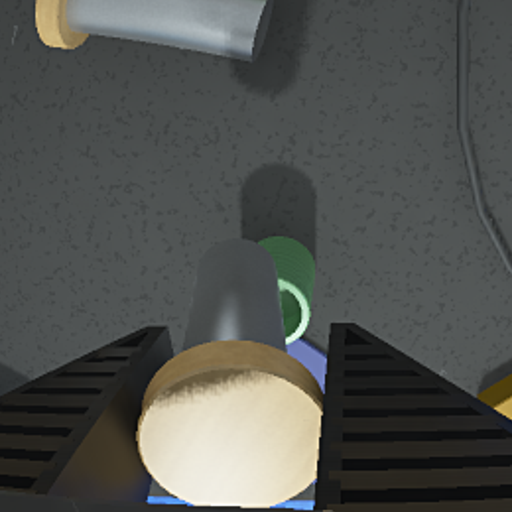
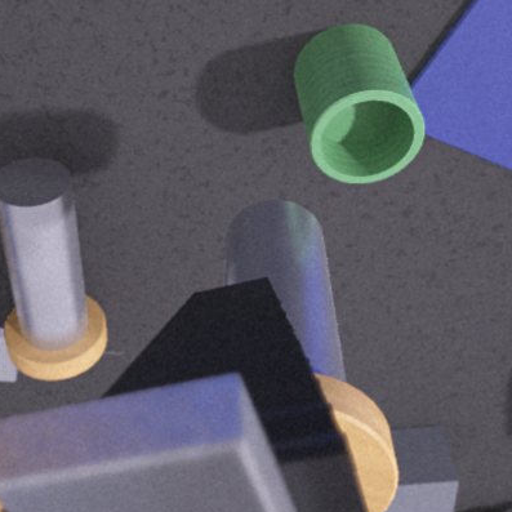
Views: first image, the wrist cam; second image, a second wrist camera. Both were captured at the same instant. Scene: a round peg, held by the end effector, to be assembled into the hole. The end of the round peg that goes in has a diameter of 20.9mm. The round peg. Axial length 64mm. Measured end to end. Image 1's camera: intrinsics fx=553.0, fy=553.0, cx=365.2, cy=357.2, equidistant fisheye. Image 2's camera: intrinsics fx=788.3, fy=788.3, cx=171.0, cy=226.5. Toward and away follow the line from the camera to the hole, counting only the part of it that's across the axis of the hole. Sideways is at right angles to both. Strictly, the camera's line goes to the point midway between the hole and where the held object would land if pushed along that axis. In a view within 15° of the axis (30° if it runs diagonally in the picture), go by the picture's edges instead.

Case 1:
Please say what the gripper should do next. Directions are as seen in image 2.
Swing the round peg's rear end 9.7° away from the camera, pivoting on its tip. Shift the round peg 25 mm right and 3 mm towards the camera. Then guide it straight in.
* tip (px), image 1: (236, 276)
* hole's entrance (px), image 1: (268, 313)
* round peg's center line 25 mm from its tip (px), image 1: (235, 325)
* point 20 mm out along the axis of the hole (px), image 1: (259, 349)
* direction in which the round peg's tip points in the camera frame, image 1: [-0.19, -0.55, 0.82]
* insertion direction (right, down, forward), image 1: [-0.02, -0.58, 0.82]
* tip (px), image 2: (274, 241)
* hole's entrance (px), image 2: (367, 139)
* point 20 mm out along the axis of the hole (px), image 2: (384, 195)
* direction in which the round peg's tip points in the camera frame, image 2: [0.08, -0.54, 0.84]
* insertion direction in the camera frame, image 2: [0.00, -0.66, 0.75]
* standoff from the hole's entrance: 23 mm
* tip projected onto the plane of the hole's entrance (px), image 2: (264, 175)
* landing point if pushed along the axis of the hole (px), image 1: (251, 240)

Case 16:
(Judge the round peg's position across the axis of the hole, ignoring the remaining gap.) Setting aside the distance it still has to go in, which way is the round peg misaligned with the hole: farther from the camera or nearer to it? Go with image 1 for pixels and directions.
Nearer

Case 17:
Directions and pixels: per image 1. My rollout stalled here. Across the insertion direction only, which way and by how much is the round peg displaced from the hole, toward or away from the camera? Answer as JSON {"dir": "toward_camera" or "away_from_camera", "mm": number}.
{"dir": "toward_camera", "mm": 22}

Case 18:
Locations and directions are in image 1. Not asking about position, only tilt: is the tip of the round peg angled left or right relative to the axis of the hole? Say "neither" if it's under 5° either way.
left
